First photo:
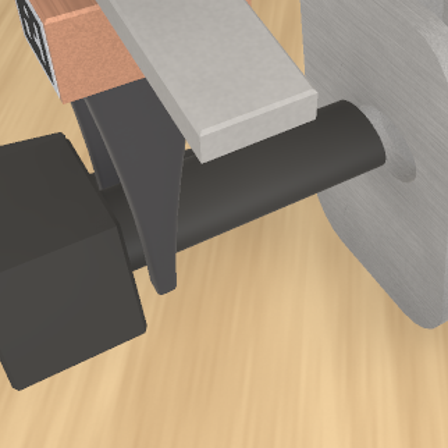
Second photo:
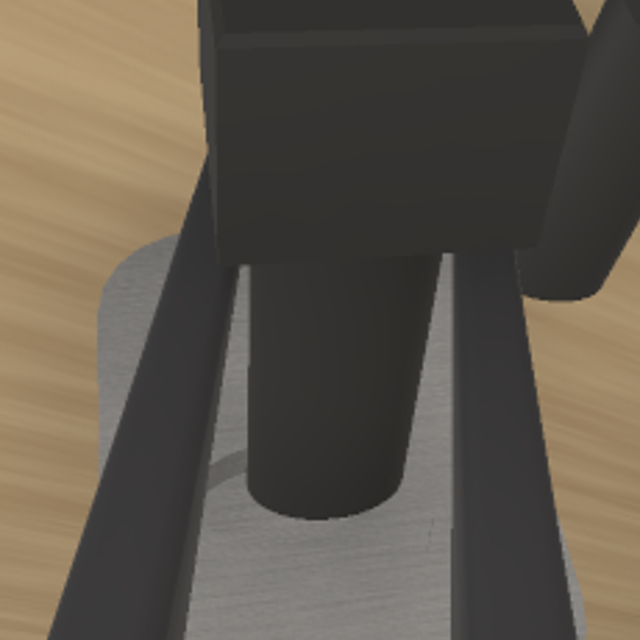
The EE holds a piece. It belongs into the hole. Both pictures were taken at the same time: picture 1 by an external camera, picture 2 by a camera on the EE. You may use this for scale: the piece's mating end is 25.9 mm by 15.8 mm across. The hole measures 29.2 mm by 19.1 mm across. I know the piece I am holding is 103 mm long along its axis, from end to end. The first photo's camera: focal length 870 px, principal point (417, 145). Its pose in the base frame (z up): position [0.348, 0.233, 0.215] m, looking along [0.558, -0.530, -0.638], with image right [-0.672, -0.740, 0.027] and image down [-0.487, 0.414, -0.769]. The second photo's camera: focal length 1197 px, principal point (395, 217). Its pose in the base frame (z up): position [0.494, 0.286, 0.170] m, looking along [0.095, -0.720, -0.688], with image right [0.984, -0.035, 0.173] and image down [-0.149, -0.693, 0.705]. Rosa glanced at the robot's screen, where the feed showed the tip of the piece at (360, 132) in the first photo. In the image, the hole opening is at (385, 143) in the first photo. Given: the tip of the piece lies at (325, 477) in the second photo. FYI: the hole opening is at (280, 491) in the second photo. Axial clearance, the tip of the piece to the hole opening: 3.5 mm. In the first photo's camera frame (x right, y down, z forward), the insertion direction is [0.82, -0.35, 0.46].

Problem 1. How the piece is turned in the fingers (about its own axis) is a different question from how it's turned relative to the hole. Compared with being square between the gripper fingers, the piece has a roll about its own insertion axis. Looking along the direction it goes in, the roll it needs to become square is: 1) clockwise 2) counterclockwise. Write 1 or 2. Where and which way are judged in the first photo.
1
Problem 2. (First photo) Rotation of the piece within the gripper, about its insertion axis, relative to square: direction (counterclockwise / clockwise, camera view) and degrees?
counterclockwise, 11°
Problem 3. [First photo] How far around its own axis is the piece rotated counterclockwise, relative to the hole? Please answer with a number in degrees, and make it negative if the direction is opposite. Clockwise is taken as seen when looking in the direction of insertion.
0
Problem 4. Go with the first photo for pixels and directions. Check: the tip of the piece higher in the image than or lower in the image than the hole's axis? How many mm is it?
higher, 5.5 mm
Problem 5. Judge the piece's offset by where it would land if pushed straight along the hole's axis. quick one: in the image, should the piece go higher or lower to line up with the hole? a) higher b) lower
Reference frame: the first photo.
b
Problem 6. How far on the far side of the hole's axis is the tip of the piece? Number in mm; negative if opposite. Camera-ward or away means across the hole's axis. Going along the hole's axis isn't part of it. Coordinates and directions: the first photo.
5.0
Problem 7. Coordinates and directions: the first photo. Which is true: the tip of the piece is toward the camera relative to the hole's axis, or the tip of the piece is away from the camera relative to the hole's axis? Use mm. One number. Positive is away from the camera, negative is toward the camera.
5.0
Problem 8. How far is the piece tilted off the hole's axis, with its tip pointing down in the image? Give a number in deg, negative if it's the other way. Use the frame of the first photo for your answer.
0
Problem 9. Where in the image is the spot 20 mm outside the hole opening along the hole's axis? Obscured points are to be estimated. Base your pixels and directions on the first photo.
(322, 169)
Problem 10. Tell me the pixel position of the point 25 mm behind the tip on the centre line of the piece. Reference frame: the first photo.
(280, 164)
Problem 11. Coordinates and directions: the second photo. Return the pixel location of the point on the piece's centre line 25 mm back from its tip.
(334, 384)
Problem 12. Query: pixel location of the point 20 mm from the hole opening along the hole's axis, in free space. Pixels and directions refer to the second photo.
(282, 420)
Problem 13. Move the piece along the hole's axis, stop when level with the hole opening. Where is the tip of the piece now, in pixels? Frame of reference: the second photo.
(324, 488)
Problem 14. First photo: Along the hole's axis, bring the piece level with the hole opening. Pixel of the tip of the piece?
(371, 128)
